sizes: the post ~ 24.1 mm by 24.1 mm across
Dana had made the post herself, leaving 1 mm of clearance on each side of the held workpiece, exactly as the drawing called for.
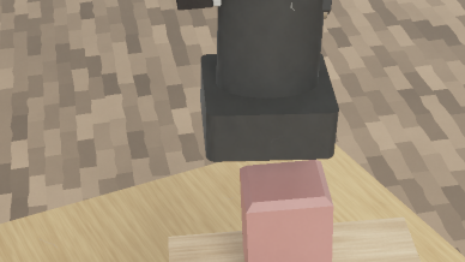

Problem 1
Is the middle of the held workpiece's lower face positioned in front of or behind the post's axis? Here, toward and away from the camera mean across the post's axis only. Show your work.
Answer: Leading end at (264, 127), post at (284, 180)
Gap along the axis ≈ 15.1 mm
Pushed straight on, it lands at (265, 175)
Its miss has a component of 5.9 px away from the viewer
Scale that way ≈ 1.84 px/mm
Offset = 5.9 / 1.84 = 3.2 mm
Answer: behind
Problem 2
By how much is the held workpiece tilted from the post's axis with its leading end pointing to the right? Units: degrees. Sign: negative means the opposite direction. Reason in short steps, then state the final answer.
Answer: Leading end at (264, 127)
30 mm back along its center line: (270, 24)
If it were straight, that would be at (261, 22)
The difference has a component of 8.4 px to the right
At about 3.91 px/mm, that's 8.4 / 3.91 = 2.1 mm
Its rear end leans asin(2.1 / 30) = 4° that way, so its leading end points to the left
Answer: -4
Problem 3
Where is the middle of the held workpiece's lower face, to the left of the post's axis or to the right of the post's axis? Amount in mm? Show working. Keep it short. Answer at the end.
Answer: Leading end at (264, 127), post at (284, 180)
Gap along the axis ≈ 15.1 mm
Pushed straight on, it lands at (265, 175)
Its miss has a component of 18.9 px to the left
Scale that way ≈ 3.52 px/mm
Offset = 18.9 / 3.52 = 5.4 mm
Answer: 5.4 mm left
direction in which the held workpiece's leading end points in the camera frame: [0.00, 0.73, 0.68]
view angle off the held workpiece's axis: 60°
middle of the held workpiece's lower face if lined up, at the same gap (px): (284, 132)
